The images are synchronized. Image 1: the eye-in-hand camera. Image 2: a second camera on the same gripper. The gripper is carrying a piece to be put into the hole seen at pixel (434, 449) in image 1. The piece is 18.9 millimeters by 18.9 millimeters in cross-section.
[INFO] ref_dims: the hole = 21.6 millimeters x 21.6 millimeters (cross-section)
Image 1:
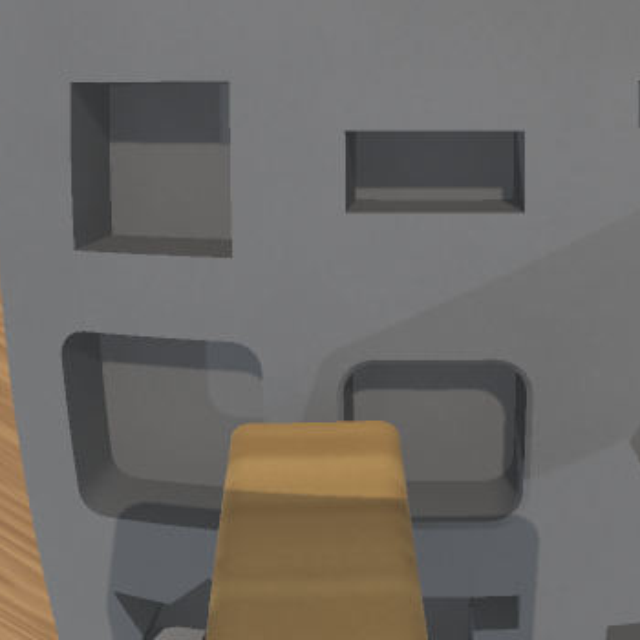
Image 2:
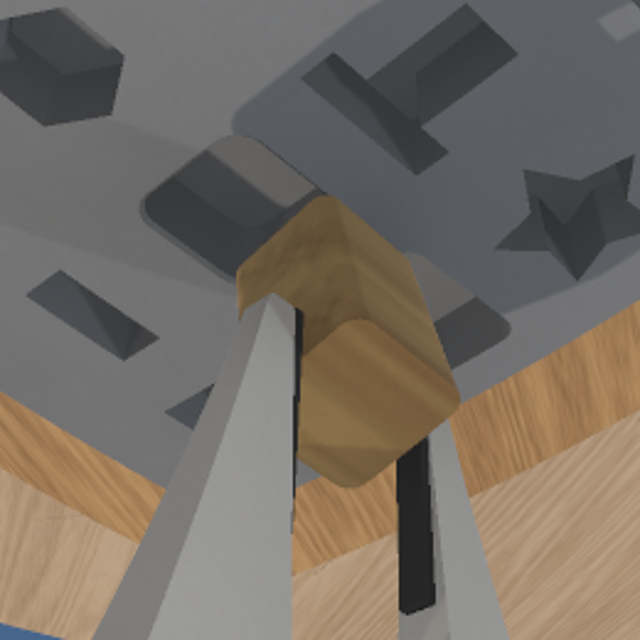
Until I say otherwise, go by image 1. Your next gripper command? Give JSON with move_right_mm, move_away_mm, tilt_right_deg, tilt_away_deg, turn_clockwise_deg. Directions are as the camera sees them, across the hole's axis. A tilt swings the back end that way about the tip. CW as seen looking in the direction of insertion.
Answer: {"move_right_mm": 12.9, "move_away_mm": -5.0, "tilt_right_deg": -9, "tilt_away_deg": -15, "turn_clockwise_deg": 0}

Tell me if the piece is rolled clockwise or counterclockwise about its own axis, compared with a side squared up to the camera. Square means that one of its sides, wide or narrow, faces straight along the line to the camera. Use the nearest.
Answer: Counterclockwise
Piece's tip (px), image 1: [318, 483]
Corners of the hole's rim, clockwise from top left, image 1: [341, 364], [528, 364], [522, 523], [347, 523]
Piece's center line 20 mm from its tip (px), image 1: [320, 617]
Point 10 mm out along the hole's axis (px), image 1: [435, 487]
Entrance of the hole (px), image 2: [241, 215]
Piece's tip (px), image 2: [324, 273]
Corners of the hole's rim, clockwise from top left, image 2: [132, 209], [238, 128], [351, 218], [243, 290]
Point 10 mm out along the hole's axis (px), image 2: [234, 265]
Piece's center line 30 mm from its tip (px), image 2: [351, 397]
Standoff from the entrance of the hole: 4 mm
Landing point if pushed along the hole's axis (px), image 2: [324, 255]
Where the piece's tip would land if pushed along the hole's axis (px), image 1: [322, 469]
